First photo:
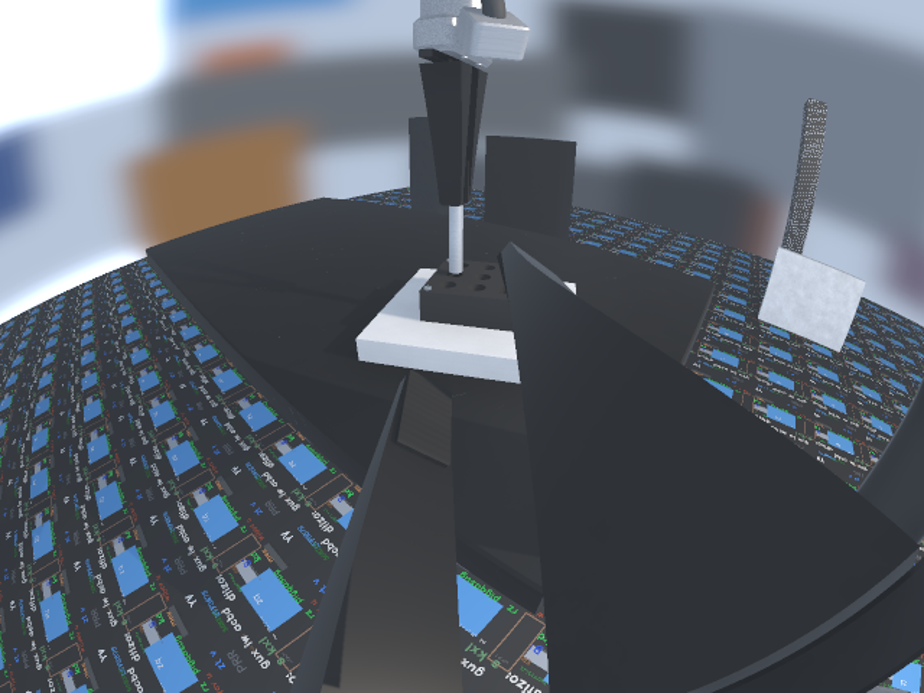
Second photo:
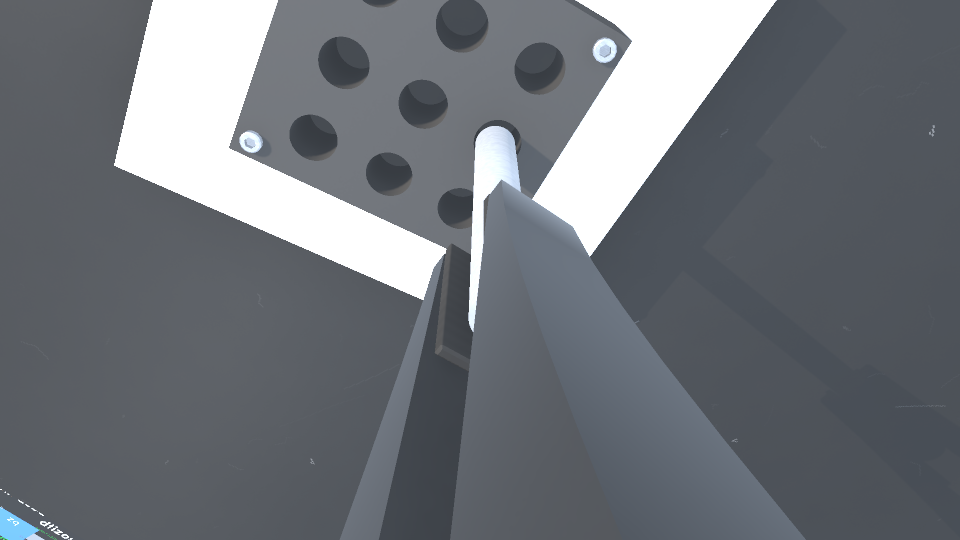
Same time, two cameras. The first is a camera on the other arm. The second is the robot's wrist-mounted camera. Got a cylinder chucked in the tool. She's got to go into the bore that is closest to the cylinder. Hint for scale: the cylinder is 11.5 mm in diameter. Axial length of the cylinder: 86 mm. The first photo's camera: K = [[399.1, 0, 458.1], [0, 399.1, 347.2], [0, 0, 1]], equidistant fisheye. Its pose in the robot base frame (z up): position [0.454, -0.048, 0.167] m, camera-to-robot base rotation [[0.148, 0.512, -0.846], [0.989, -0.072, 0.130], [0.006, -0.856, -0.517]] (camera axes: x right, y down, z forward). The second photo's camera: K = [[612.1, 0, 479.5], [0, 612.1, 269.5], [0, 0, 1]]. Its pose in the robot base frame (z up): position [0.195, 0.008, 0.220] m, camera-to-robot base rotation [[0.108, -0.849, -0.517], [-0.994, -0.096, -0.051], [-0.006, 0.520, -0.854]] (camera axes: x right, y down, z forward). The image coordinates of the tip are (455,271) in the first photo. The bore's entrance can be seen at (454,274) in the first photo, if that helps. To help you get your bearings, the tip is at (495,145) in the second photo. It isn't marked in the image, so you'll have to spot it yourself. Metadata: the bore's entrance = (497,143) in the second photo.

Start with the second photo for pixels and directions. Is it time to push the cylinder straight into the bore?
Yes. It's lined up and straight, so guide it straight in.
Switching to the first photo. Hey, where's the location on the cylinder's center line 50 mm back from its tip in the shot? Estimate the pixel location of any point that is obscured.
(456,214)
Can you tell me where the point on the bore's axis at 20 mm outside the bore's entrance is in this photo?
(454,252)
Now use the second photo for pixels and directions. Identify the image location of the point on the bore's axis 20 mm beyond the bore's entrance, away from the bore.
(498,169)
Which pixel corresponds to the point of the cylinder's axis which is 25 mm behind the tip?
(496,178)
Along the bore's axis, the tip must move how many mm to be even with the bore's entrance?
3 mm
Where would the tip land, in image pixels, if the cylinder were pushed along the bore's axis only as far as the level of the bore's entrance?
(495,141)
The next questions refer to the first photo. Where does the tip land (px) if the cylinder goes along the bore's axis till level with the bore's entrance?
(455,274)
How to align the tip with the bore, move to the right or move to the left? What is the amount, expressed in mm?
Left, 1 mm
